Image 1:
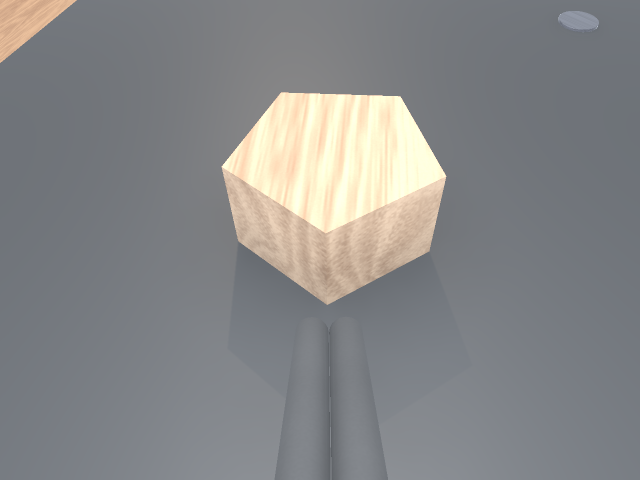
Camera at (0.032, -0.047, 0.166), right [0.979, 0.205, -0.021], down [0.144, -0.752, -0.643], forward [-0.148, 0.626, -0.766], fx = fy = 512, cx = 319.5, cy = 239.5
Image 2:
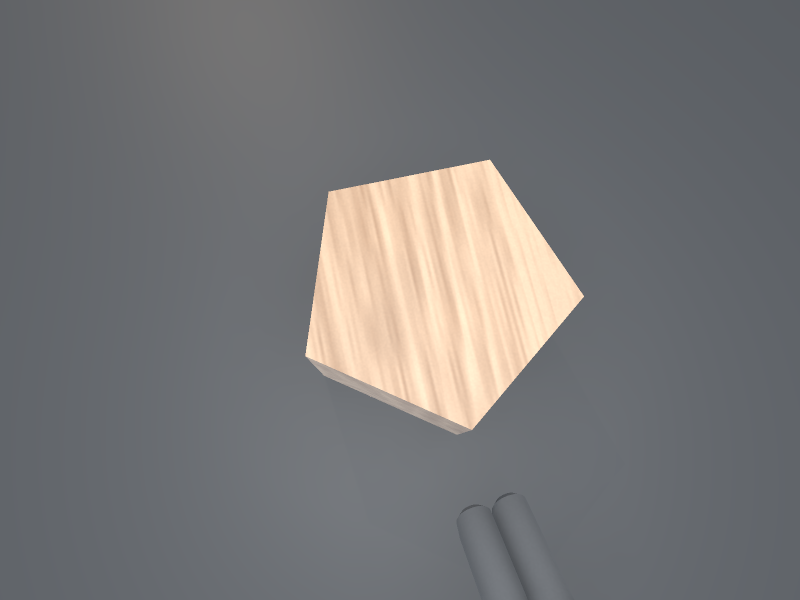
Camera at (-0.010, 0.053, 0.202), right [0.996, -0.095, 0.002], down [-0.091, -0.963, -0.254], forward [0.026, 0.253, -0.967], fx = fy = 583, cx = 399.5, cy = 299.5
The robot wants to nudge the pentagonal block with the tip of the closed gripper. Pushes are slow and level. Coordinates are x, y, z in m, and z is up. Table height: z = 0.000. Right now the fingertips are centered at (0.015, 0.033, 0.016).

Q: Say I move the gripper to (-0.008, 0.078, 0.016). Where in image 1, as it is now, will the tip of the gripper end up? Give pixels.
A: (292, 231)

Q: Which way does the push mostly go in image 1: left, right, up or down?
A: up

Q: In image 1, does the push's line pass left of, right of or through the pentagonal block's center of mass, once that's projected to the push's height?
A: Left of it

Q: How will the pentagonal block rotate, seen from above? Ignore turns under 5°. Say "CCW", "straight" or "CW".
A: CW

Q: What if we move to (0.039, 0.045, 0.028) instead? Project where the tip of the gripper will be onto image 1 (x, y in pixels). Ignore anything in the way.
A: (410, 302)

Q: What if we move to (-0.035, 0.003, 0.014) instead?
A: (150, 404)

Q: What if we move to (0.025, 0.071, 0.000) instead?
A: (372, 282)

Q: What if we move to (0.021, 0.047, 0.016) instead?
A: (351, 309)
